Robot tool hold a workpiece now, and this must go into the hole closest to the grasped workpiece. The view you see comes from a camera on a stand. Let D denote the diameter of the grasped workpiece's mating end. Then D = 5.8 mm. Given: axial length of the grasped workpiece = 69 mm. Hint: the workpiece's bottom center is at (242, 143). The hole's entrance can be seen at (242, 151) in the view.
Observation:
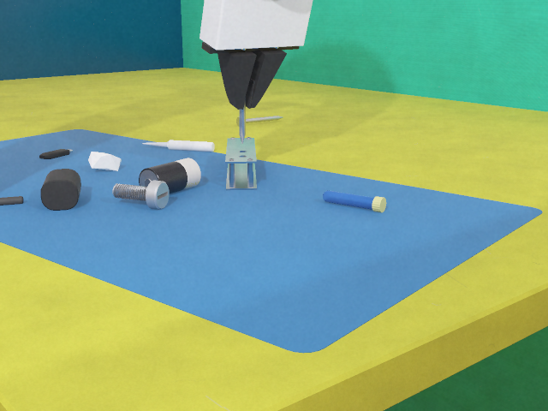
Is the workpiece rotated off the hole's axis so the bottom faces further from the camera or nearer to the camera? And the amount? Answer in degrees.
Unclear from this view: somewhere between 24.0° nearer and 14.0° further. I'd look again from closer, or from another side.

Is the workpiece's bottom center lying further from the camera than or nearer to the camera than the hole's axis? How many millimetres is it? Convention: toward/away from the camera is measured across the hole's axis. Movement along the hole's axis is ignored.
Hard to tell from this view: probably between 20 mm nearer and 1 mm nearer. I'd look again from closer, or from another side.

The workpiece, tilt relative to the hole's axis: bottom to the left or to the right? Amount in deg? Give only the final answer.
left, 0.8°

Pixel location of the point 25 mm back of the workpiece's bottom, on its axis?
(242, 116)

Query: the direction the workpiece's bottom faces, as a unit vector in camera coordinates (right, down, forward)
[-0.01, 0.96, 0.30]

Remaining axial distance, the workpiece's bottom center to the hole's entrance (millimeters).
8 mm

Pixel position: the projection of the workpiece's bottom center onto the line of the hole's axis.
(242, 142)

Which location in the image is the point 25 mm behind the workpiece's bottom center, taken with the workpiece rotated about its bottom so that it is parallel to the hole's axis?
(241, 116)

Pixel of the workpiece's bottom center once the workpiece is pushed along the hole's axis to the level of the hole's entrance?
(242, 152)
